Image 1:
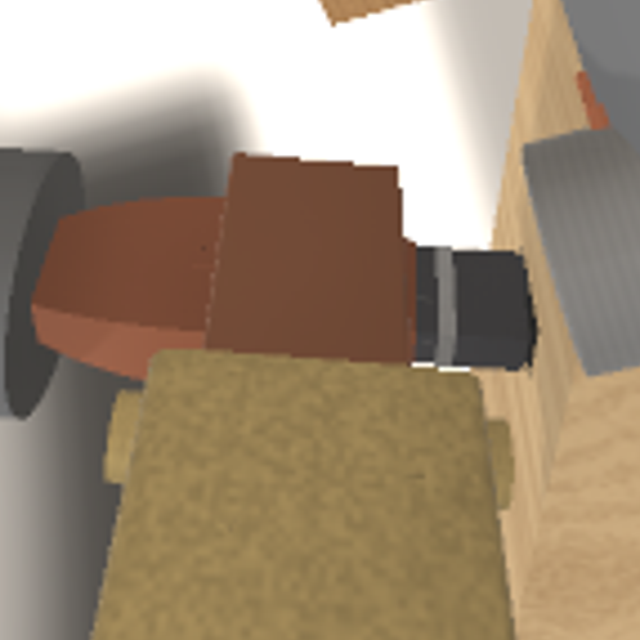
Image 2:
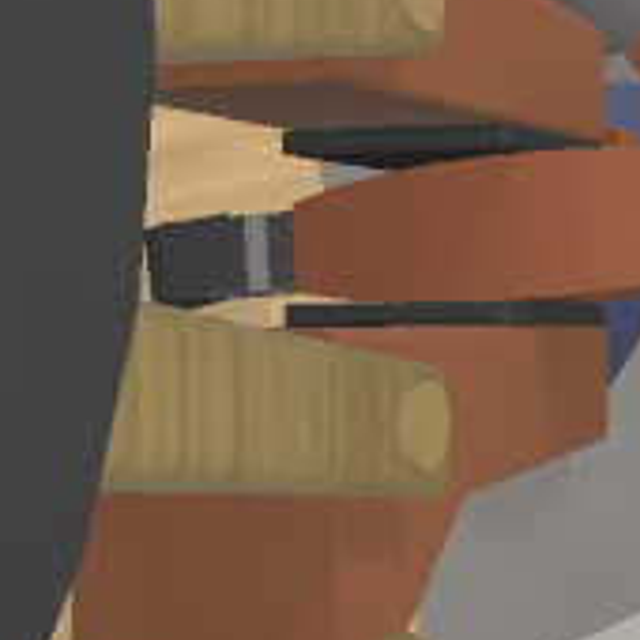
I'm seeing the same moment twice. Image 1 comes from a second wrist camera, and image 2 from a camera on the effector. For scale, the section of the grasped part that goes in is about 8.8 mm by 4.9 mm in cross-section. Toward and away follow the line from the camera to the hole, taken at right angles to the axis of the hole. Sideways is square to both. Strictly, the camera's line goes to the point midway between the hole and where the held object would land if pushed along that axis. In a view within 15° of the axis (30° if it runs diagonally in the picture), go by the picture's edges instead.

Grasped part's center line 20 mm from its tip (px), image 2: (468, 239)
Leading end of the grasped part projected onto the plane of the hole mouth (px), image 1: (525, 310)
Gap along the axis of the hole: 0.3 mm

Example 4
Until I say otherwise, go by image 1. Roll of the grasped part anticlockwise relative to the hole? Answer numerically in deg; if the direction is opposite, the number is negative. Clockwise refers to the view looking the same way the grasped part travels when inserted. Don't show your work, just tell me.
-10
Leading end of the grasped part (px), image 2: (198, 262)
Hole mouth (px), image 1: (525, 311)
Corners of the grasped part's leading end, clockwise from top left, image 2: (158, 224), (231, 231), (235, 297), (162, 295)
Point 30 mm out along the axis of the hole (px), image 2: (604, 244)
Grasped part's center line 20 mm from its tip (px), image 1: (305, 295)

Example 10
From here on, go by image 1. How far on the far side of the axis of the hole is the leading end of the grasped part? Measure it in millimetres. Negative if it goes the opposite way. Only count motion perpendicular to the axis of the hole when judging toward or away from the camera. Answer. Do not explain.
0.2

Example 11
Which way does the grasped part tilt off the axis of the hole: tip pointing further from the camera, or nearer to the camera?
Nearer

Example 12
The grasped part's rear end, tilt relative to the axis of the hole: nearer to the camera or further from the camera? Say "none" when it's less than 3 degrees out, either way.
none
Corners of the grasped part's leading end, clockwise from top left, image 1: (520, 254), (530, 338), (523, 368), (514, 284)
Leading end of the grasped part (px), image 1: (521, 310)
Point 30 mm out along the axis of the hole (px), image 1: (200, 287)
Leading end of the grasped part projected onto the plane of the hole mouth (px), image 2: (194, 262)
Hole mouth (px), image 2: (193, 264)

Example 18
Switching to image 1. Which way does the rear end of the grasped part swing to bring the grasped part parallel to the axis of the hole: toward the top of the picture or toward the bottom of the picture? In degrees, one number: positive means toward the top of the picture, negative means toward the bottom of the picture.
0

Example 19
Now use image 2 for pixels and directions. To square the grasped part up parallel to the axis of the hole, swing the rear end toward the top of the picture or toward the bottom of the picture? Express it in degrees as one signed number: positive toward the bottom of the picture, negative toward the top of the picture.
2

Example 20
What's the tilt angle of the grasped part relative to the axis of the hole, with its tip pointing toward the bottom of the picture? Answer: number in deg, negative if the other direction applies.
2
